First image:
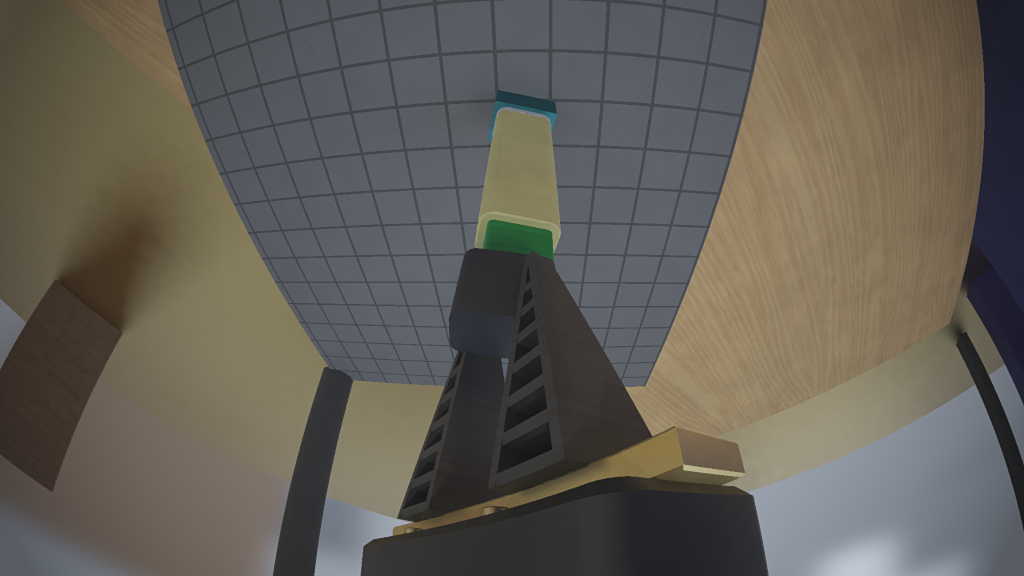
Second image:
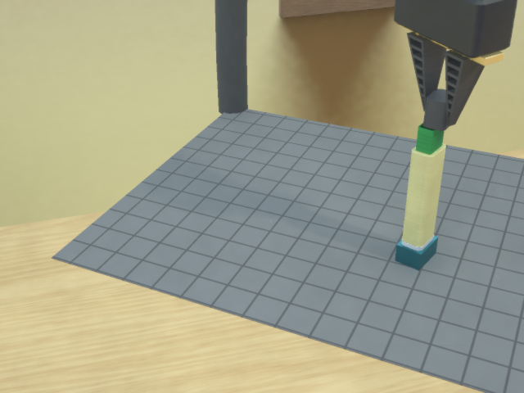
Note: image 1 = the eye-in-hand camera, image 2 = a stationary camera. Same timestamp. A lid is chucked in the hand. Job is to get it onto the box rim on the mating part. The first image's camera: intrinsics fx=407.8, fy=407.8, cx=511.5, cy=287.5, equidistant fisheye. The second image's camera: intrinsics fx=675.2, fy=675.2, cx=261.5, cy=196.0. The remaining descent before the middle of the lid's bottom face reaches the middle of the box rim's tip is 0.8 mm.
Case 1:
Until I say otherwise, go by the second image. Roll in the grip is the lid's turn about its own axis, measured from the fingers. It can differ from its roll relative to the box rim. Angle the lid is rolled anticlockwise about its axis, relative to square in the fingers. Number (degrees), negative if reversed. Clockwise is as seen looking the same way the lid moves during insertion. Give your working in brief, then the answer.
Across its leading end, its midline runs from (427, 120) to (449, 126)
Square in the fingers, that would run from (430, 119) to (446, 127)
So it's rolled about 29° anticlockwise
=> +29
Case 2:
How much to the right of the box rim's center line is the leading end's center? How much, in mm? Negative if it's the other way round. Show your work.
Leading end at (438, 123), box rim at (431, 124)
Gap along the axis ≈ 0.8 mm
Pushed straight on, it lands at (438, 124)
Its miss has a component of 6.5 px to the right
Scale that way ≈ 1.24 px/mm
Offset = 6.5 / 1.24 = 5.2 mm
=> +5.2
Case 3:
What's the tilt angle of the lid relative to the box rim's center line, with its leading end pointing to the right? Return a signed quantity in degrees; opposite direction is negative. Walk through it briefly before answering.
Leading end at (438, 123)
20 mm back along its center line: (442, 100)
If it were straight, that would be at (441, 101)
The difference has a component of 0.5 px to the right
At about 1.26 px/mm, that's 0.5 / 1.26 = 0.4 mm
Its back end leans asin(0.4 / 20) = 1° that way, so its leading end points to the left
=> -1
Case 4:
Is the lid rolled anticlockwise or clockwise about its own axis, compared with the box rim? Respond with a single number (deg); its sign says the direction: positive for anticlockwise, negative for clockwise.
+6
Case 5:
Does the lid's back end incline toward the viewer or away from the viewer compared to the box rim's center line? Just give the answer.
away
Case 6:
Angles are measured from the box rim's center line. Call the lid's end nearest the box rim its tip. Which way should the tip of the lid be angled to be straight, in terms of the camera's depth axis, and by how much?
Away from the camera, 2°
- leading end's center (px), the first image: (508, 274)
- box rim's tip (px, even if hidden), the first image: (515, 283)
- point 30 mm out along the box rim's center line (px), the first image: (511, 362)
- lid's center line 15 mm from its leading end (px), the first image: (503, 311)
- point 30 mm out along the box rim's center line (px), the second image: (436, 90)
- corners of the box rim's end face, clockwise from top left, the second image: (417, 127), (430, 117), (446, 121), (433, 131)
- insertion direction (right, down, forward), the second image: [0.02, 0.85, 0.53]
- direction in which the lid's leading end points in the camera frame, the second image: [-0.01, 0.86, 0.50]
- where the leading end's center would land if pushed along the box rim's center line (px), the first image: (508, 272)
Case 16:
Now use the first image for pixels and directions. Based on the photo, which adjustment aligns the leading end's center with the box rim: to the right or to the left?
right
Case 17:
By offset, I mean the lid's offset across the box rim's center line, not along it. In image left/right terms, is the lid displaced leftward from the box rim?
Yes
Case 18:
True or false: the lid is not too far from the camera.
True
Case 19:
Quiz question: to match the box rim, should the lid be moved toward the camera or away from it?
Away from it
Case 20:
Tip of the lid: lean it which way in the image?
Left
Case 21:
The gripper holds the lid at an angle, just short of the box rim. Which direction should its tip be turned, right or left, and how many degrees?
Left, 3 degrees
